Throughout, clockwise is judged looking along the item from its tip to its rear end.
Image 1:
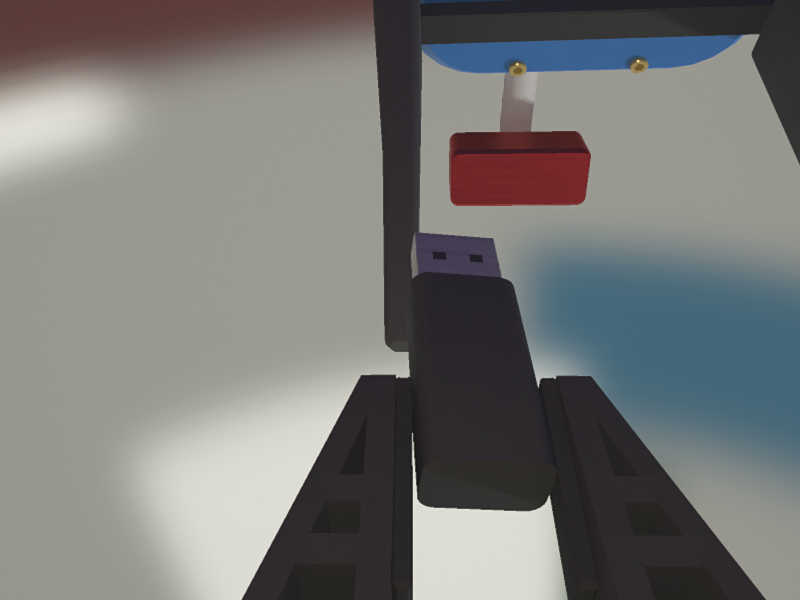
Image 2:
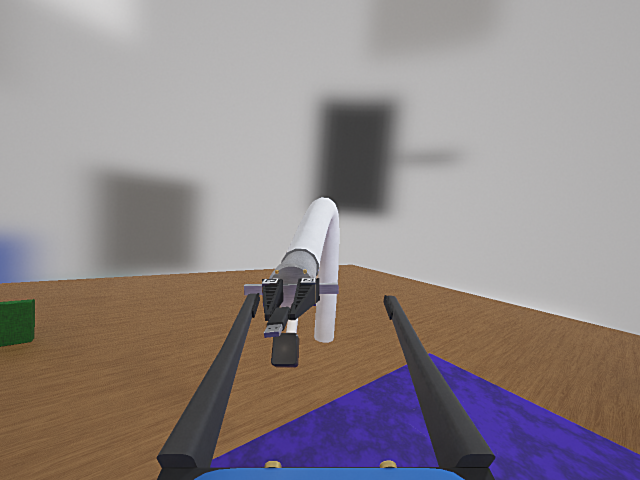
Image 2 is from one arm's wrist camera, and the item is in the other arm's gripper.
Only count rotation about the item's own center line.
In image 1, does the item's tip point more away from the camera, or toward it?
away
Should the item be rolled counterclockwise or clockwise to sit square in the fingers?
clockwise
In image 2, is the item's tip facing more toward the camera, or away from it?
toward
